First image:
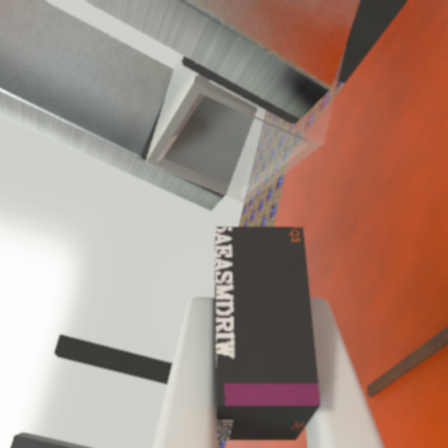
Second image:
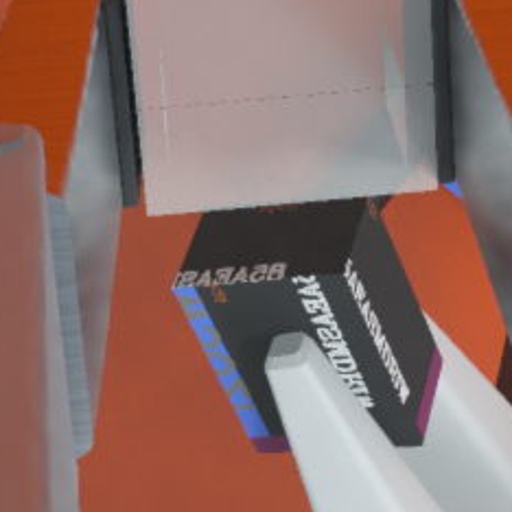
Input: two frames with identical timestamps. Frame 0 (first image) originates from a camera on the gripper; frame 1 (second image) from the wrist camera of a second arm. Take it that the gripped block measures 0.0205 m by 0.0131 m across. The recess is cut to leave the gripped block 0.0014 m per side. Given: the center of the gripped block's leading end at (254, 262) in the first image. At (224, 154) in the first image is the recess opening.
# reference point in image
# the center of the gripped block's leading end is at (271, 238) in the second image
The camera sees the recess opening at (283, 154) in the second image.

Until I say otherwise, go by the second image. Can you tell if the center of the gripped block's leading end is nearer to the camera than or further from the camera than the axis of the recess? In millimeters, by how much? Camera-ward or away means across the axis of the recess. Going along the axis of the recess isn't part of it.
10 mm further
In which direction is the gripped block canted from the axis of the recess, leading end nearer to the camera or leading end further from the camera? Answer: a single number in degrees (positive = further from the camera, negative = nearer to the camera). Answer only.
-9.3
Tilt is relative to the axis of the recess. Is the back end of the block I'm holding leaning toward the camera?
No.
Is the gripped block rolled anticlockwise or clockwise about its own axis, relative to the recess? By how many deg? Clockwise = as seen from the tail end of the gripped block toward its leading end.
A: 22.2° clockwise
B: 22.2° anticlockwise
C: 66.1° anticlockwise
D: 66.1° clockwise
B
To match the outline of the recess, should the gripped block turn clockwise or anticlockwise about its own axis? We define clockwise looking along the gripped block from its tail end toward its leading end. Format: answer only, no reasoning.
clockwise
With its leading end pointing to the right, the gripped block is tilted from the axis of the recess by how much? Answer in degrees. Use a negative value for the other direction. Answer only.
-17.0
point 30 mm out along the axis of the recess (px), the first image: (177, 328)
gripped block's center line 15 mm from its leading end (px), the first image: (257, 346)
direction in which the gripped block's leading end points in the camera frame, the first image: [0.00, -0.90, 0.44]
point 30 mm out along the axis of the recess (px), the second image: (300, 402)
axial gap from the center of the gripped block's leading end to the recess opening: 15 mm
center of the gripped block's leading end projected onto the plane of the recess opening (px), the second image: (262, 113)
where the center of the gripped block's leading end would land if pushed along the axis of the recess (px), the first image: (273, 180)
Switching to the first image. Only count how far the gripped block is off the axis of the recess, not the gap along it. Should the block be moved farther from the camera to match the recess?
No
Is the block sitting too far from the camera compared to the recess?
Yes
